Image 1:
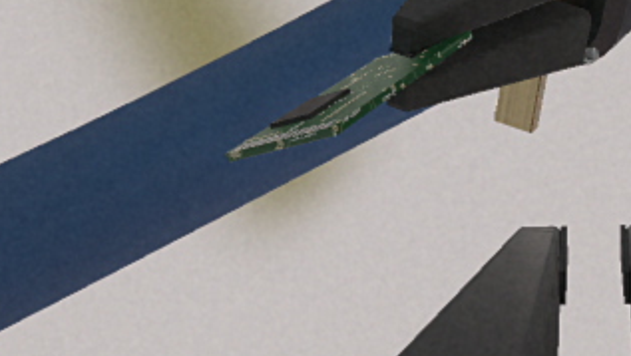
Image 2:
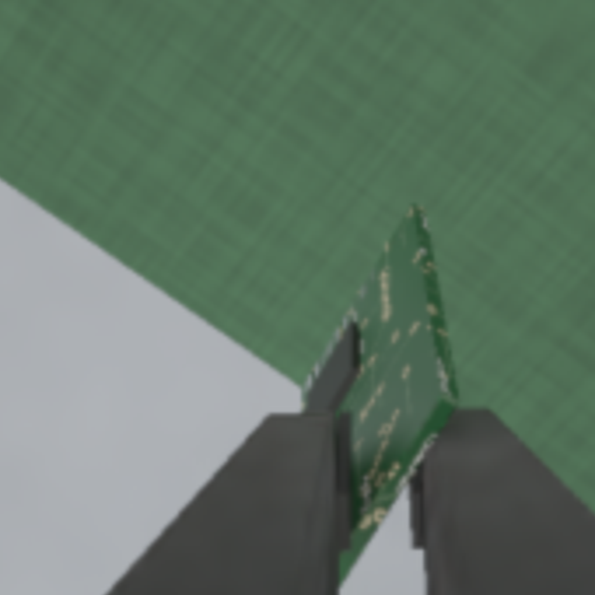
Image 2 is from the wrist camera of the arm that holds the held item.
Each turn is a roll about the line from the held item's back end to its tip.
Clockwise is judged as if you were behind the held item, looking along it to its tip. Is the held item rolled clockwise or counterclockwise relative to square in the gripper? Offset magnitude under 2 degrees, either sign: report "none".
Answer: Clockwise
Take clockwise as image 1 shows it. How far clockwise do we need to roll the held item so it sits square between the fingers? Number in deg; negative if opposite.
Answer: +31
